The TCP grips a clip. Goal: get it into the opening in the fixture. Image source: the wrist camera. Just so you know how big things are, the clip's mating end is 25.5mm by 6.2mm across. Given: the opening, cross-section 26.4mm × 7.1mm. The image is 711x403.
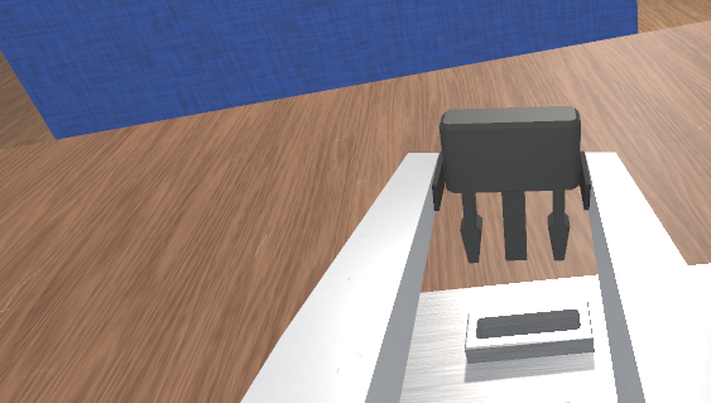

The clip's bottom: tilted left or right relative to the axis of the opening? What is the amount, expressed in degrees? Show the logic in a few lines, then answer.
Bottom at (516, 253)
30 mm back along its center line: (511, 144)
If it were straight, that would be at (498, 146)
The difference has a component of 13.3 px right
At about 4.62 px/mm, that's 13.3 / 4.62 = 2.9 mm
Its top leans asin(2.9 / 30) = 6° that way, so its bottom points left
So: 6° left

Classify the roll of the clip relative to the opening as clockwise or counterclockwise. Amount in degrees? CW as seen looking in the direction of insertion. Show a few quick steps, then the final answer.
Across its bottom, its midline runs from (469, 254) to (563, 252)
Matched to the opening, that would run from (469, 254) to (563, 252)
So it's rolled about 0°
So: 0°

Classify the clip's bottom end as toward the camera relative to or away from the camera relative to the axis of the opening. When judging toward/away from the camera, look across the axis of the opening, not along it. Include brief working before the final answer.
Bottom at (516, 253), opening at (527, 323)
Gap along the axis ≈ 19.4 mm
Pushed straight in, it lands at (526, 311)
Its miss has a component of 12.4 px away from the camera
Scale that way ≈ 2.91 px/mm
Offset = 12.4 / 2.91 = 4.3 mm
So: Away
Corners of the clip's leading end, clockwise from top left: (470, 246), (562, 244), (564, 260), (468, 263)
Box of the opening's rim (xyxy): [475, 308, 581, 339]
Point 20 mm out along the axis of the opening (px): (517, 263)
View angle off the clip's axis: 51°
